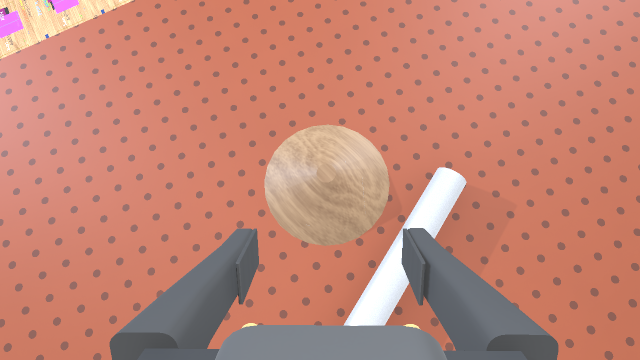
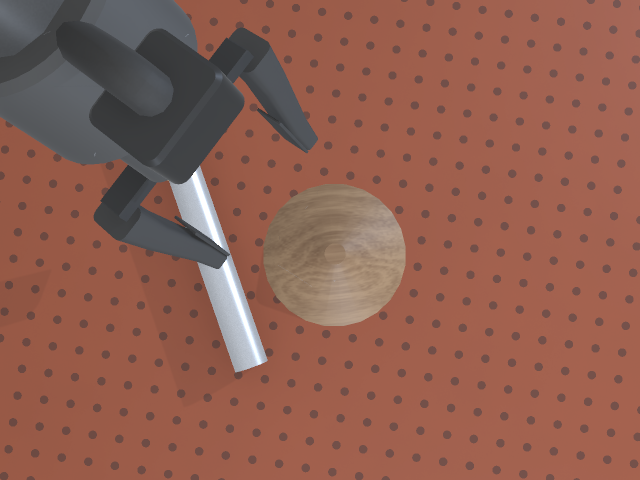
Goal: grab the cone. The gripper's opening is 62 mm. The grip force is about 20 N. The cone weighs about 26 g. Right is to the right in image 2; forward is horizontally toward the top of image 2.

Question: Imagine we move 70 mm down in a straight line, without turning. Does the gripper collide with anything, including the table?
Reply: Yes.
